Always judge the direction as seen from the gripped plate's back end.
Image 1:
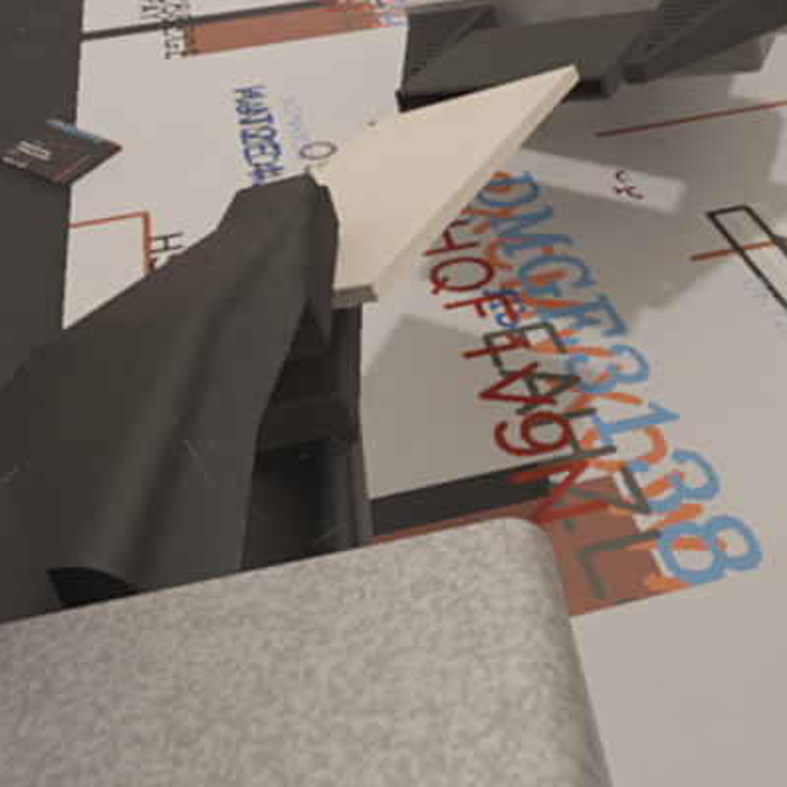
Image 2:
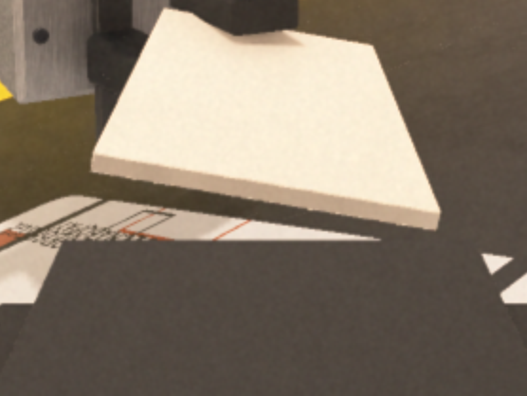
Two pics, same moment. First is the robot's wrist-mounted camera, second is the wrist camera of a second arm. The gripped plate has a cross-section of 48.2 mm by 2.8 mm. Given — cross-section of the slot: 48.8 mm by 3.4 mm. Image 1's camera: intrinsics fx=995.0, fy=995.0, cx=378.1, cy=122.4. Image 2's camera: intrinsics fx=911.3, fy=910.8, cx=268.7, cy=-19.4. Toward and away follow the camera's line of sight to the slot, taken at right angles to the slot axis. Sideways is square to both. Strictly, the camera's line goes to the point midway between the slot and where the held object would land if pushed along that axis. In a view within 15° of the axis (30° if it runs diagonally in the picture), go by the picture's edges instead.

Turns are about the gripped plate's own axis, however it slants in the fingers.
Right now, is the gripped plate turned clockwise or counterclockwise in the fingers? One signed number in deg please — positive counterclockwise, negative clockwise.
10.5

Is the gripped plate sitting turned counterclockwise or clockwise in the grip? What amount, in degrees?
10.5° counterclockwise
